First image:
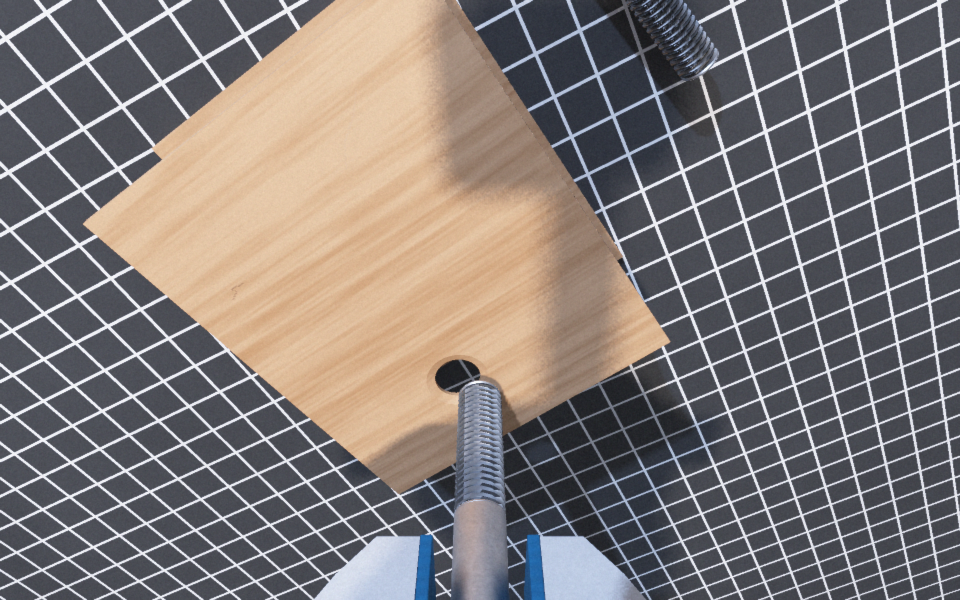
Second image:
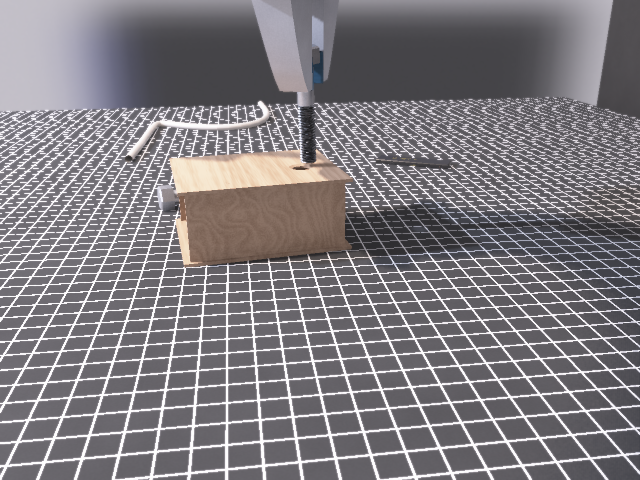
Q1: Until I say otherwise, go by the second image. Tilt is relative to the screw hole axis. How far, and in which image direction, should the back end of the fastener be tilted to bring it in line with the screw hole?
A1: 2° to the right
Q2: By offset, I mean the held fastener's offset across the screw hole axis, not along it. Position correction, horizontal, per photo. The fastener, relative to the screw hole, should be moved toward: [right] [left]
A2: Left
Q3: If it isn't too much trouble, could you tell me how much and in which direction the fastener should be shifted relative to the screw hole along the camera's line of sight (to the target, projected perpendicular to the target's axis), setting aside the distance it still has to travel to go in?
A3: 4 mm toward the camera
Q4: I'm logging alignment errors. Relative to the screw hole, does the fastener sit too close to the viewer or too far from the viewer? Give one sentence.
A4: It sits too far from the viewer.
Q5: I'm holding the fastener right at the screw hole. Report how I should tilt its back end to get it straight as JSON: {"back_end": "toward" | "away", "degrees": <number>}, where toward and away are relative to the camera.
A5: {"back_end": "away", "degrees": 5}
